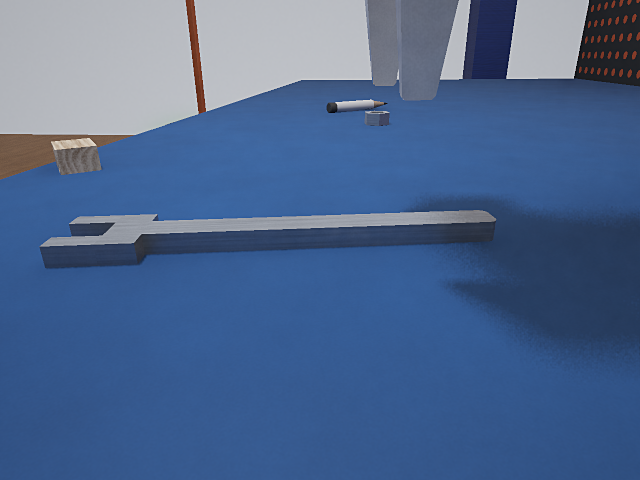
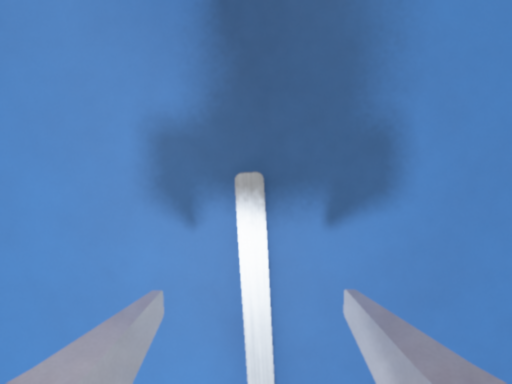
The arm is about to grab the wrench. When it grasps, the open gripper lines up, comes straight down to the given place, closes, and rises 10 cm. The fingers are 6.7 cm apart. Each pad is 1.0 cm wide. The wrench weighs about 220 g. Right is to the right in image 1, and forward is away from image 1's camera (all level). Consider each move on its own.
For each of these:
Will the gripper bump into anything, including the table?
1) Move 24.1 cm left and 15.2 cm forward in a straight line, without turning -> No.
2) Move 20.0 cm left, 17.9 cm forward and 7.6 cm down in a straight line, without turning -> Yes.
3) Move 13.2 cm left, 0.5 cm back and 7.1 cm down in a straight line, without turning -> Yes.
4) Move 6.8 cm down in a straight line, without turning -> Yes.
